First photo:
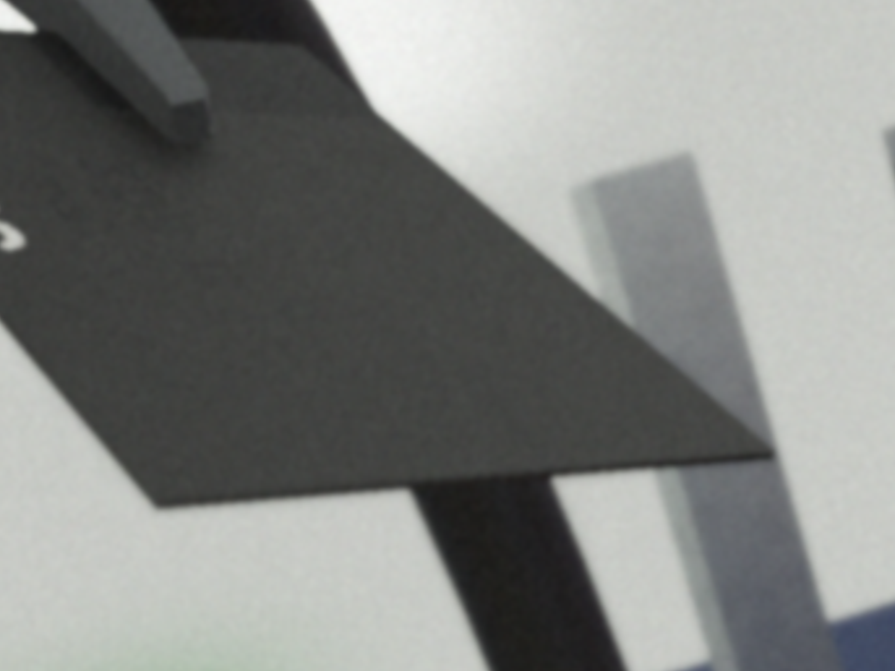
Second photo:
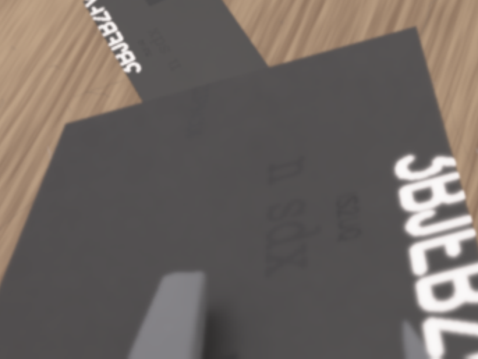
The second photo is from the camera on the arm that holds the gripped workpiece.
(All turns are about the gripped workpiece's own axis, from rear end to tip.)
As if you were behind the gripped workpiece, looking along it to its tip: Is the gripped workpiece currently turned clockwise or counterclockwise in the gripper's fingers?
Counterclockwise
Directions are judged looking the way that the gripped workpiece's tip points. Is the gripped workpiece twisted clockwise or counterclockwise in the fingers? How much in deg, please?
Counterclockwise, 16°
